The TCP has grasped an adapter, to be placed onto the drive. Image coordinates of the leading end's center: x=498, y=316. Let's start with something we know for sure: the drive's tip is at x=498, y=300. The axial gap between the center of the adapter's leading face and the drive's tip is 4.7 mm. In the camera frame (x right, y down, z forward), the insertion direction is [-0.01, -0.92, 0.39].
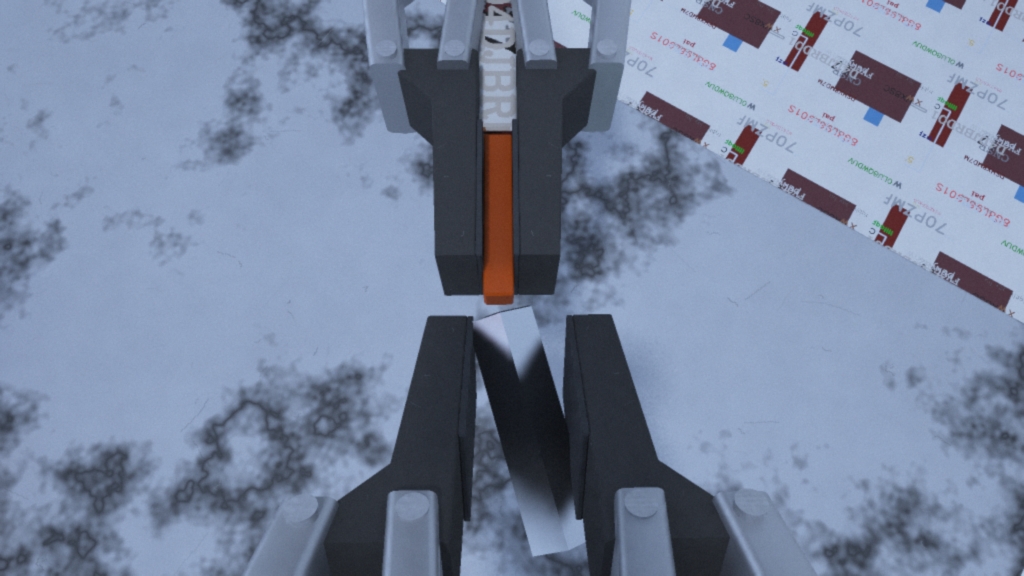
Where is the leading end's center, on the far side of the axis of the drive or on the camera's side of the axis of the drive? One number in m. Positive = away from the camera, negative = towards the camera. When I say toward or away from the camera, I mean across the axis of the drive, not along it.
-0.0033
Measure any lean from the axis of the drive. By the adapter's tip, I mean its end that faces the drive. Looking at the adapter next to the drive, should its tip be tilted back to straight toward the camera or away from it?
Its tip should be tilted back away from the camera.
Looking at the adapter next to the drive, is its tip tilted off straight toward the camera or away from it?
Its tip is tilted off toward the camera.
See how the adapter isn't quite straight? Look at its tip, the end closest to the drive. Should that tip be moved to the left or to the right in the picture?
Right
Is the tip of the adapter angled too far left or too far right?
Too far left
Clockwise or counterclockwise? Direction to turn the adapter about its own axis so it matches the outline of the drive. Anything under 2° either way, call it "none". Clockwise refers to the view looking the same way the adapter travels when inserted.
none
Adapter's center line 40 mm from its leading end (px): x=555, y=512
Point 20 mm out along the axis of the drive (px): x=499, y=393
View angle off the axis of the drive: 69°
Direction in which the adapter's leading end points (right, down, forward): [-0.28, -0.95, 0.15]
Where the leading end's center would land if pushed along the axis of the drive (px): x=498, y=294
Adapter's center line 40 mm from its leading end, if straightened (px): x=499, y=524
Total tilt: 21°
